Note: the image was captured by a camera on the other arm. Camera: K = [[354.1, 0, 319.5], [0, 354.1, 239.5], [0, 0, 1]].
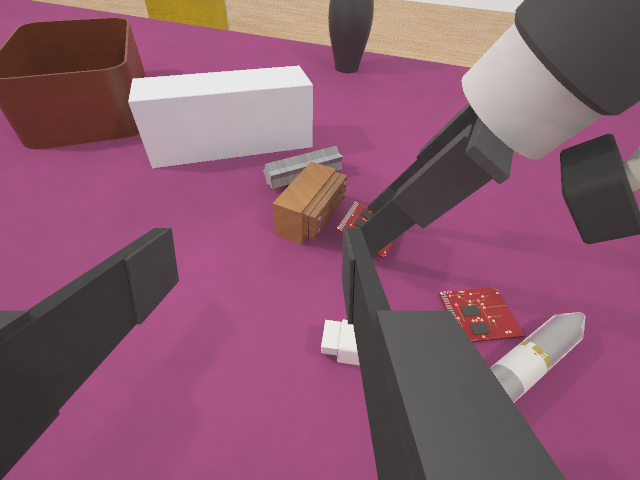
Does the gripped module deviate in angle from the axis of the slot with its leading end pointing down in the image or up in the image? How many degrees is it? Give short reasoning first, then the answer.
Leading end at [346, 214]
30 mm back along its center line: [377, 233]
If it were straight, that would be at [381, 225]
The difference has a component of 9.0 px down in the image
At about 1.25 px/mm, that's 9.0 / 1.25 = 7.2 mm
Its rear end leans asin(7.2 / 30) = 14° that way, so its leading end points up in the image
=> up, 14 degrees

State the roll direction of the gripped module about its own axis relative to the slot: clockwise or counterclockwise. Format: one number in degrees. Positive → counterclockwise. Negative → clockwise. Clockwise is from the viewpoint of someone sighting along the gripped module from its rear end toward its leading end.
-2

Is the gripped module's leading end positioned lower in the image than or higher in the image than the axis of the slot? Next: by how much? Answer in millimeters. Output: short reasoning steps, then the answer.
Leading end at [346, 214], slot at [331, 204]
Gap along the axis ≈ 13.6 mm
Pushed straight in, it lands at [330, 209]
Its miss has a component of 4.6 px down in the image
Scale that way ≈ 1.22 px/mm
Offset = 4.6 / 1.22 = 3.8 mm
=> lower, 3.8 mm

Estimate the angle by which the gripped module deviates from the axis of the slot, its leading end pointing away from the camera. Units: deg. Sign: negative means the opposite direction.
-12

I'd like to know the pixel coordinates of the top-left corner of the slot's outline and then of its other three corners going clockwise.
[341, 189], [341, 192], [321, 220], [321, 218]

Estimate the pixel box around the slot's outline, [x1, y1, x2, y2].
[321, 189, 341, 220]

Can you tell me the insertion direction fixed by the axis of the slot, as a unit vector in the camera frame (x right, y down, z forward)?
[-0.90, -0.32, 0.29]

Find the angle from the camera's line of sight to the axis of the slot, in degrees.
73 degrees
